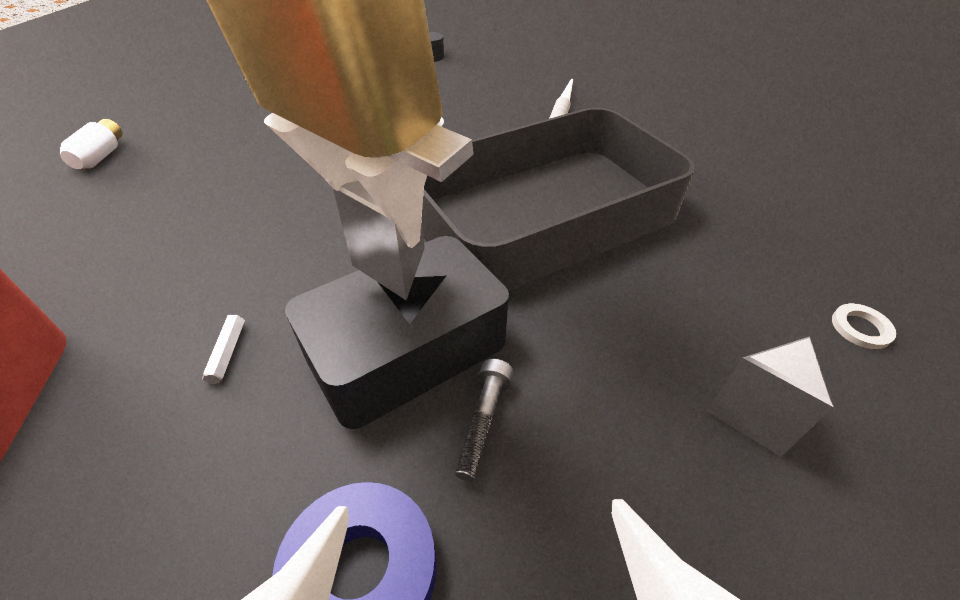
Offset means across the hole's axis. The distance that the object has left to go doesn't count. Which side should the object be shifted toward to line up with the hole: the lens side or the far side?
the lens side

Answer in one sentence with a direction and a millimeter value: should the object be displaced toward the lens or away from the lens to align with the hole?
It should be displaced 1.7 mm toward the lens.

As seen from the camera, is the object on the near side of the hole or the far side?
far

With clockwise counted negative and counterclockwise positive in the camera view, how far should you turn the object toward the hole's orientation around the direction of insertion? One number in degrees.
-17°

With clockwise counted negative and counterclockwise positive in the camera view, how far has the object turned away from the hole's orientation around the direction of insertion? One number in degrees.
+17°

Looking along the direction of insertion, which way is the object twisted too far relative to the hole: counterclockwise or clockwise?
counterclockwise

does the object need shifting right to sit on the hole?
yes

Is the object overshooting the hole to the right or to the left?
left
